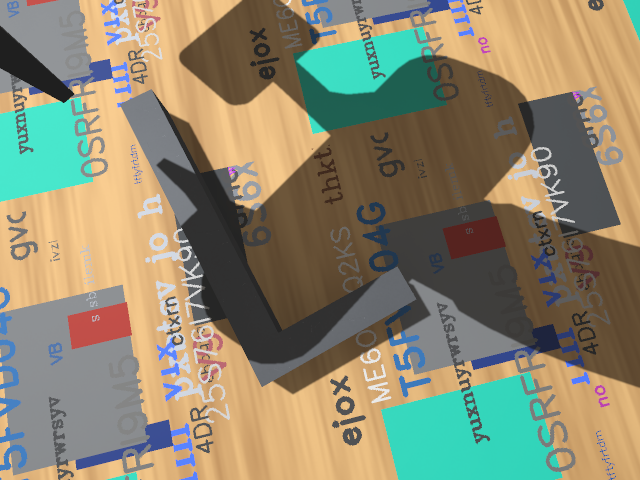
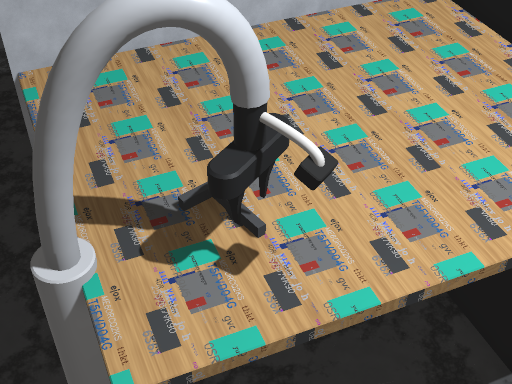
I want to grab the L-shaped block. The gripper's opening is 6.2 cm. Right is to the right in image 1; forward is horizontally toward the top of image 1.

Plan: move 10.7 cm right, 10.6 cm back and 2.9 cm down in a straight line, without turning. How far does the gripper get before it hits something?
All the way
